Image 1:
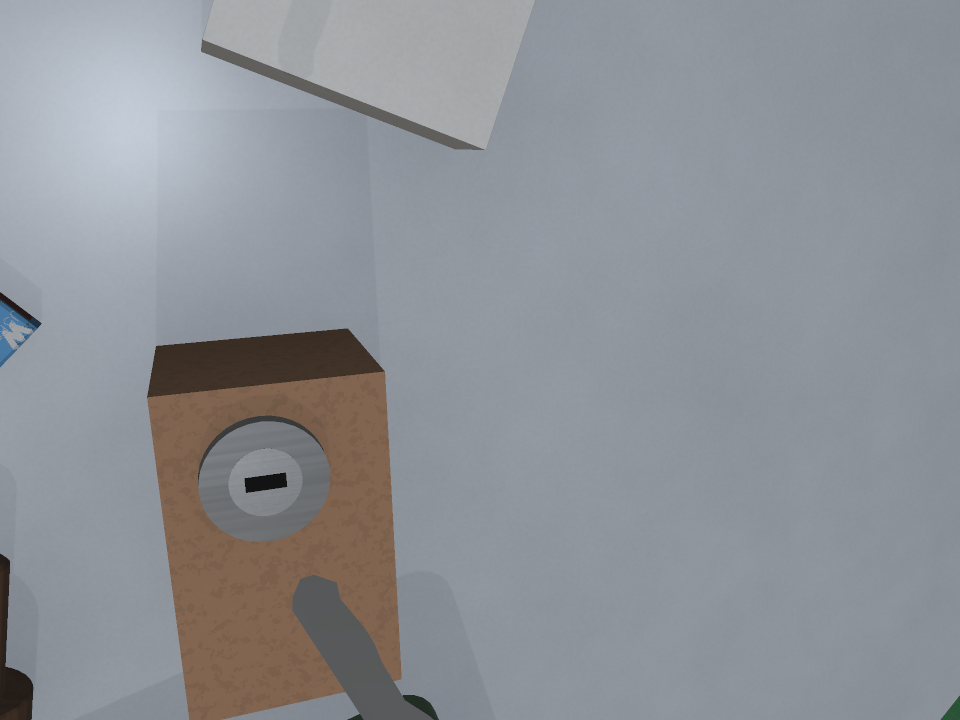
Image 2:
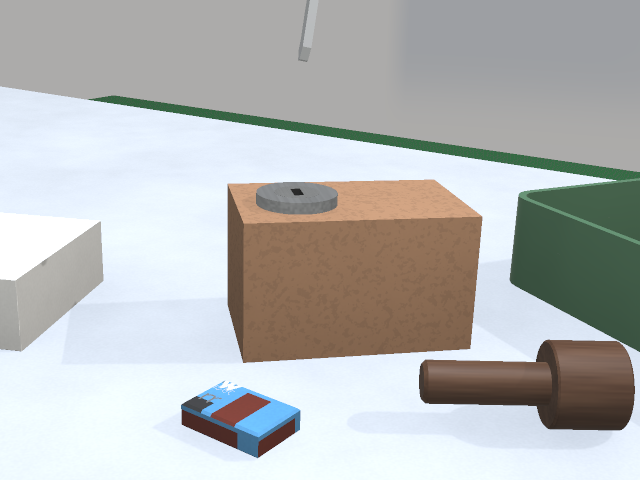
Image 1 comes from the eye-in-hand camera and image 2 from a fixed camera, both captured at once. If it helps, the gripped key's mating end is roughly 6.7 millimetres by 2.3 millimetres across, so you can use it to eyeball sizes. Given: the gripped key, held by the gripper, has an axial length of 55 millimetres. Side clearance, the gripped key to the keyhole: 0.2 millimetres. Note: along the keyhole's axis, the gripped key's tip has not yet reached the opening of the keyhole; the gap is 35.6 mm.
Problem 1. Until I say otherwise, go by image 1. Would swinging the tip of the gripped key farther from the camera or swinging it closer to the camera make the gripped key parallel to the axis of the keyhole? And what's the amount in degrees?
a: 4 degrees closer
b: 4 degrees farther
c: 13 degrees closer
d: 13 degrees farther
d

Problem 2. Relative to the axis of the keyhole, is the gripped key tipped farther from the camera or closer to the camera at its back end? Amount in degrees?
13 degrees farther

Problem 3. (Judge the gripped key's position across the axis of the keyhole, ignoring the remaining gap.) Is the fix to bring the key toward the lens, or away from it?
Toward the lens, 1.5 mm.

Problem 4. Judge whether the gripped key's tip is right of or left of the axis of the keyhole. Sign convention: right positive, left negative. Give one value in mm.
2.4

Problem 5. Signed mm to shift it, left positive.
2.4 mm

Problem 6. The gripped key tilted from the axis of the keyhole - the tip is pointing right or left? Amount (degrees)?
14 degrees left

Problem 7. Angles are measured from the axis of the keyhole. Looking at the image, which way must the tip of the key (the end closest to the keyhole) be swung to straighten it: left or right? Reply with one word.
right

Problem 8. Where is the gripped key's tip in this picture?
[307, 583]

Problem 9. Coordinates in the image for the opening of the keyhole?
[266, 482]

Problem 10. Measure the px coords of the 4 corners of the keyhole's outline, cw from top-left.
[244, 478], [285, 472], [287, 486], [245, 492]

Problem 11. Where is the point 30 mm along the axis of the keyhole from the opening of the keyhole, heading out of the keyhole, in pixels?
[283, 560]

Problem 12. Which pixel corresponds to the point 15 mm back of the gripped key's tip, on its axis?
[355, 652]

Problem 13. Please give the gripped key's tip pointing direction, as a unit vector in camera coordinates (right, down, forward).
[-0.56, -0.37, 0.74]

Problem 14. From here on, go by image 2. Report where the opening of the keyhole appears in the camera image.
[297, 192]

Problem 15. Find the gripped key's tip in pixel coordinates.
[303, 60]

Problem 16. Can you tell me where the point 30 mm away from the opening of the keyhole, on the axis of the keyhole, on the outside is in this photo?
[299, 83]

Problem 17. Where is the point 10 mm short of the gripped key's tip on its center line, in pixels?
[308, 23]

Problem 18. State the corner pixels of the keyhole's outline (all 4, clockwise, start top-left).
[290, 188], [299, 188], [304, 195], [294, 195]

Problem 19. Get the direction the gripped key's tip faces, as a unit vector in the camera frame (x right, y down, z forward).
[-0.15, 0.99, 0.01]

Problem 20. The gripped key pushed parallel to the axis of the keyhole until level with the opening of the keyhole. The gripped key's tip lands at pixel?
[299, 189]

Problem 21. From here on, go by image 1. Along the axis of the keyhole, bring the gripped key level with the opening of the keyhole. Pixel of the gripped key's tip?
[281, 486]
